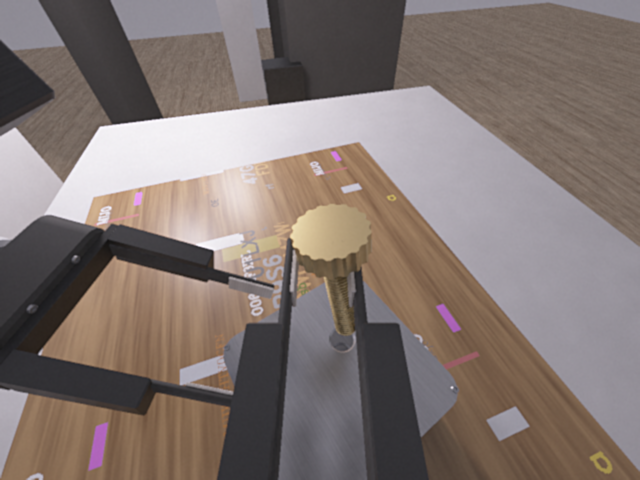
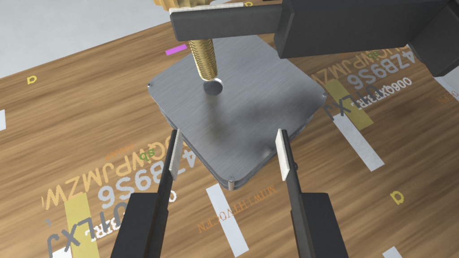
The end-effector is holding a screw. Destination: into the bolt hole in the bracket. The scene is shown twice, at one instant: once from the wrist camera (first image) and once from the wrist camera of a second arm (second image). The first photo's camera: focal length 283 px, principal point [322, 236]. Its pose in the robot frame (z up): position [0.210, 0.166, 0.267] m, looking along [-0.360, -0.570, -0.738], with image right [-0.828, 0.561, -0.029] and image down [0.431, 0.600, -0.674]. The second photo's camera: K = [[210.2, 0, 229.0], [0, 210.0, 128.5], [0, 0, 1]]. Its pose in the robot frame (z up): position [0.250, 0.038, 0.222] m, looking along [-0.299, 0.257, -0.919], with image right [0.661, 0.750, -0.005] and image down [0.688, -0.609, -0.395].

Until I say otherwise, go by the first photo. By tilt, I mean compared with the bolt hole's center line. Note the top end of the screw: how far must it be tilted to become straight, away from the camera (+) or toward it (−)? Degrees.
-2°
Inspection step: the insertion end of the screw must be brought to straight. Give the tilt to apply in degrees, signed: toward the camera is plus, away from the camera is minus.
-2°
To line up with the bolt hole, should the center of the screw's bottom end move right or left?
left
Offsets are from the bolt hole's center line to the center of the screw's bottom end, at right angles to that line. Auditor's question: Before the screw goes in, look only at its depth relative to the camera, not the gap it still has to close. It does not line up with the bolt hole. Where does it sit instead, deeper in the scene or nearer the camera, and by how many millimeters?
Deeper in the scene, 2.7 mm
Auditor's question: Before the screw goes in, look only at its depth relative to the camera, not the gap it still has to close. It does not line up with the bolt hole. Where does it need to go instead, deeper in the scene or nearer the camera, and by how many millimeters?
Nearer the camera, 2.7 mm
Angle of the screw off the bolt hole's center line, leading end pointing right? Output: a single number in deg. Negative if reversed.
6
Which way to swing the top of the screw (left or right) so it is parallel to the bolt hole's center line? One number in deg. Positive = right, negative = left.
6
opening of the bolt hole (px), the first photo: [342, 339]
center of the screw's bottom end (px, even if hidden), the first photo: [346, 325]
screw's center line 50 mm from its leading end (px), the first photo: [339, 284]
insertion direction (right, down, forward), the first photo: [0.03, 0.67, 0.74]
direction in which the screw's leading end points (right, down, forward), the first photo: [0.14, 0.70, 0.70]
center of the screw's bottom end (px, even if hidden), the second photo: [208, 73]
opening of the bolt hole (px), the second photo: [213, 86]
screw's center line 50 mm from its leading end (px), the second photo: [198, 29]
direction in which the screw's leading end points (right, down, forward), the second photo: [0.04, 0.29, 0.96]
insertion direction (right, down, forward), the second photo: [0.01, 0.39, 0.92]
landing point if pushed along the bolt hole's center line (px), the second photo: [210, 84]
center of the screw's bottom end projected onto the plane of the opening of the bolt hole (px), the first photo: [345, 335]
